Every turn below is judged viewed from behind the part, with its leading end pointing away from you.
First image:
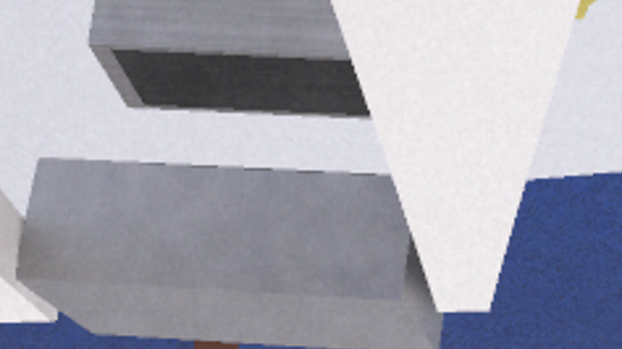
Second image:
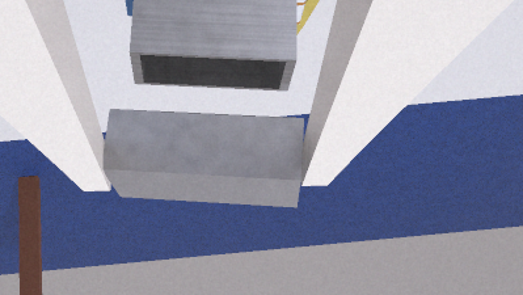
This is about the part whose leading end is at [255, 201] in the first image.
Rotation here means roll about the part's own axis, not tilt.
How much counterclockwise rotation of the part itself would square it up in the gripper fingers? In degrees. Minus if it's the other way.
-5

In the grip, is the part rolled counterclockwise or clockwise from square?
Counterclockwise
